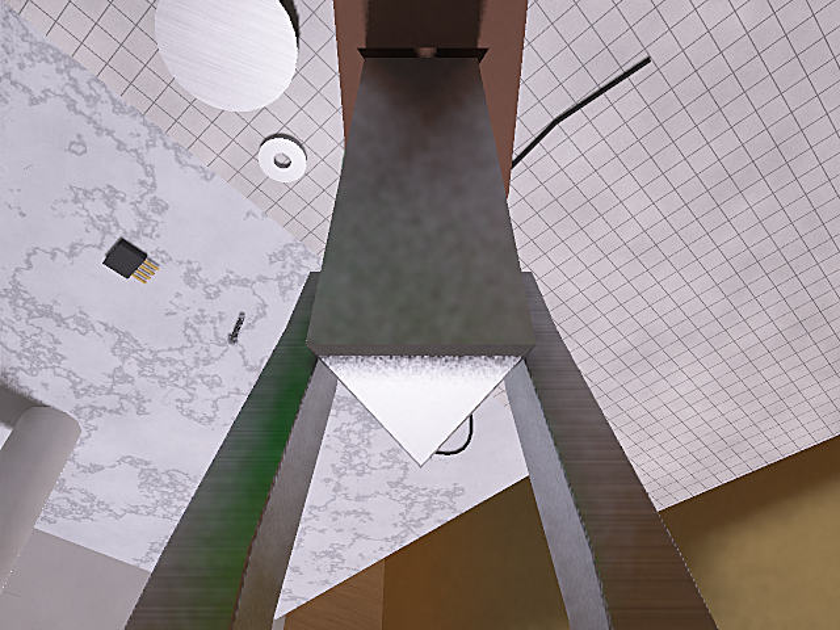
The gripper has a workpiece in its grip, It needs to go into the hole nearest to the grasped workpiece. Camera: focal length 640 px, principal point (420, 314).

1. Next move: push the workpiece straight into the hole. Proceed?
Yes. It's lined up and straight, so push it straight in.
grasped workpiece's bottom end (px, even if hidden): (421, 88)
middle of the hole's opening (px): (423, 85)
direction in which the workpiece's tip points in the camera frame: [0.00, -0.64, 0.77]
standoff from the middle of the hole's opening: 3.4 mm
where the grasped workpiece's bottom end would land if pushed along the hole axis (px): (421, 84)
